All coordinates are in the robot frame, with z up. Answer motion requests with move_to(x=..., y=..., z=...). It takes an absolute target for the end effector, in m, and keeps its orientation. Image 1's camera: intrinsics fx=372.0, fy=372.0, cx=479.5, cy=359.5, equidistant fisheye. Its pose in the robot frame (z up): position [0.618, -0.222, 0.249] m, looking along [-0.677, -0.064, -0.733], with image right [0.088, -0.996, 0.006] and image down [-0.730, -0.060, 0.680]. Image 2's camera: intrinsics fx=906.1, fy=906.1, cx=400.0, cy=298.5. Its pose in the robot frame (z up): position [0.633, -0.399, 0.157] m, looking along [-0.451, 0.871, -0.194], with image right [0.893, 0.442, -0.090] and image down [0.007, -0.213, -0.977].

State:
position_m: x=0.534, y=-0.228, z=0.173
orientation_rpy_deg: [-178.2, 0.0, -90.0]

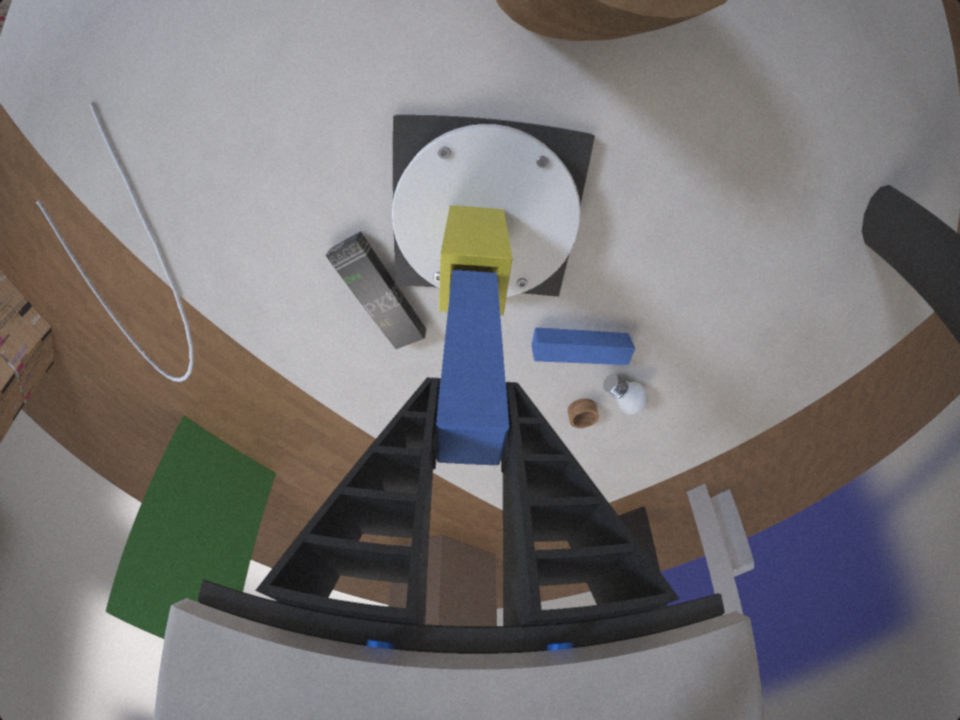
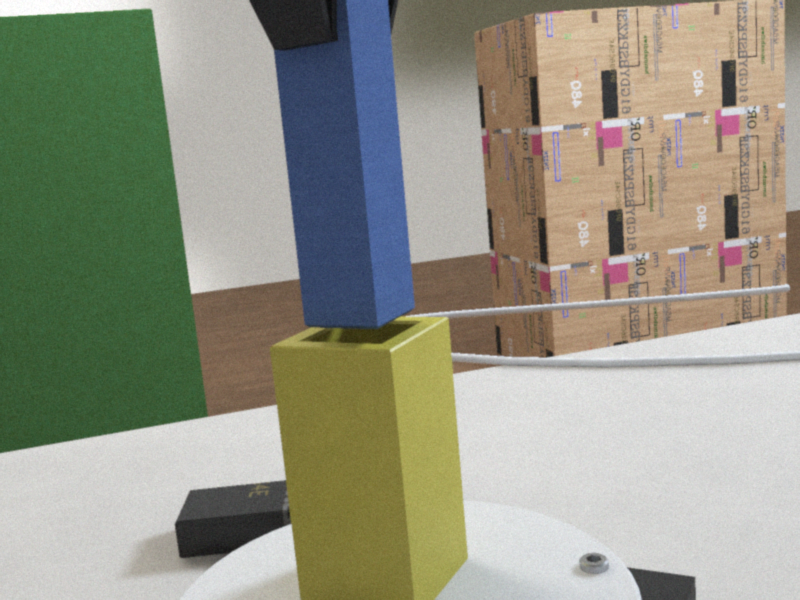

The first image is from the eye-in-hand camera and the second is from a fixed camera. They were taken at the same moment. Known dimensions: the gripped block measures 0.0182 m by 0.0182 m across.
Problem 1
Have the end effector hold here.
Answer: move_to(x=0.534, y=-0.228, z=0.173)

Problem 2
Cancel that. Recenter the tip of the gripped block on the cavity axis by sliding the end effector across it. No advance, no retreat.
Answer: move_to(x=0.534, y=-0.228, z=0.173)
